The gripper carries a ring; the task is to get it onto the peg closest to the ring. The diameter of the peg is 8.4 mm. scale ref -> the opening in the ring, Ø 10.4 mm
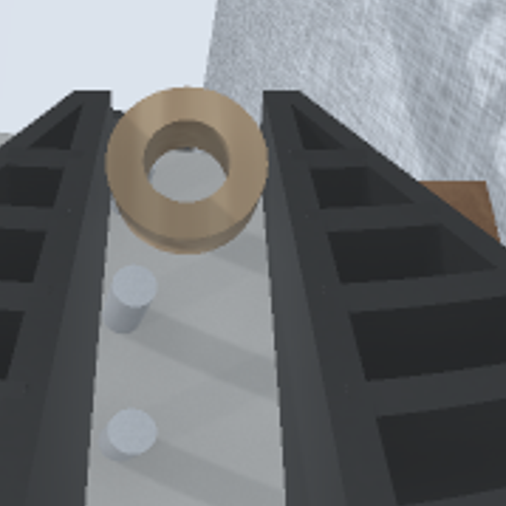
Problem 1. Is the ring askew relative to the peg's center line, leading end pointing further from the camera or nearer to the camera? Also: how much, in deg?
Further, 13 deg

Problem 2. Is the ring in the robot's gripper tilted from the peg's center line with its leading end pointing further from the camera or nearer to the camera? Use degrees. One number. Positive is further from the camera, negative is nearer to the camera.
13

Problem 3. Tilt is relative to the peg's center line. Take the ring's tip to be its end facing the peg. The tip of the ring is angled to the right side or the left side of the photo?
It is angled to the right side.

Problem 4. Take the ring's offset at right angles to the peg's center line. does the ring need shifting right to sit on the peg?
no

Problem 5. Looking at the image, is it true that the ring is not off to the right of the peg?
No
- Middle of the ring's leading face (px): (186, 184)
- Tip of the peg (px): (134, 285)
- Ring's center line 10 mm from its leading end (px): (186, 161)
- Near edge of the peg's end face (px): (126, 304)
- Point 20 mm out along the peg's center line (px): (150, 249)
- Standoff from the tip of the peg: 45.3 mm
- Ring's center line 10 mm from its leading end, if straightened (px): (202, 148)
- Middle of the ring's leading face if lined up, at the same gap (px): (177, 182)
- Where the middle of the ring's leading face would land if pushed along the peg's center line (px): (141, 286)
